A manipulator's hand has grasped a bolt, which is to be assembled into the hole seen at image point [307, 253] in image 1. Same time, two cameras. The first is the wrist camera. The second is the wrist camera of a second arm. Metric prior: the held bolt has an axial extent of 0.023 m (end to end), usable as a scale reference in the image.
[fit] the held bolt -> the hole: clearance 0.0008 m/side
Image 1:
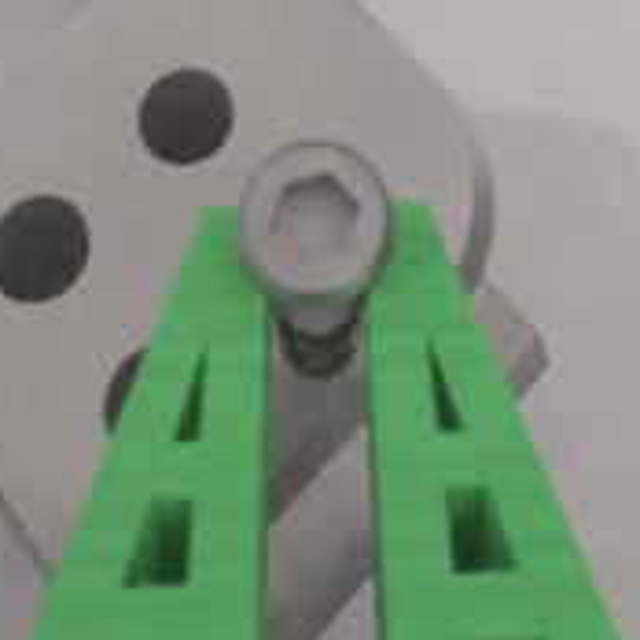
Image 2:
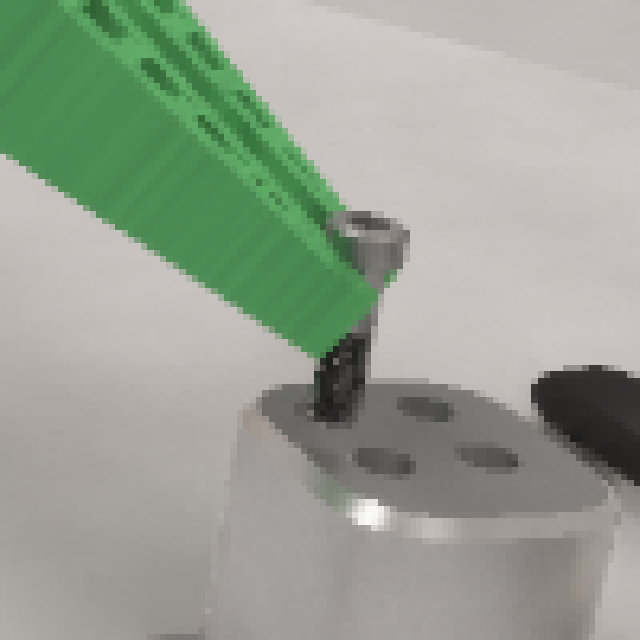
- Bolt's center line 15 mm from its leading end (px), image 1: [316, 264]
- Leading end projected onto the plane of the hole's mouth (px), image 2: [326, 449]
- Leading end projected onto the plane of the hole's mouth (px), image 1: [317, 352]
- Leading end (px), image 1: [317, 336]
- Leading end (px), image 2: [332, 418]

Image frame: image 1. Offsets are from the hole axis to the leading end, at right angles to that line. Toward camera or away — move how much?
6.5 mm away from the camera.

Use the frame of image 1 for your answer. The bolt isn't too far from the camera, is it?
No, it isn't.
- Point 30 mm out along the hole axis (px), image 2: [432, 208]

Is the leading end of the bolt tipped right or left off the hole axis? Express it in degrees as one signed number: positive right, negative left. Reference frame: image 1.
0
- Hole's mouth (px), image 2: [383, 461]

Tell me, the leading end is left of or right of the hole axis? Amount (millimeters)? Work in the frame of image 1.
0.6 mm right

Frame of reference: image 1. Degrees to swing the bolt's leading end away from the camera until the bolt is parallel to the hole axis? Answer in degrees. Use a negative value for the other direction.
0
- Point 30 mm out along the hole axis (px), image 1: [303, 85]
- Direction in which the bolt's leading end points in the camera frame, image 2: [-0.15, 0.93, 0.33]

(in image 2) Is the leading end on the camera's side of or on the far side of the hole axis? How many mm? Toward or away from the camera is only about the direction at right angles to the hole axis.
0.4 mm to the far side

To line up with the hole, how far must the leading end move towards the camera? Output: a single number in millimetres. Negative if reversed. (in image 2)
0.4
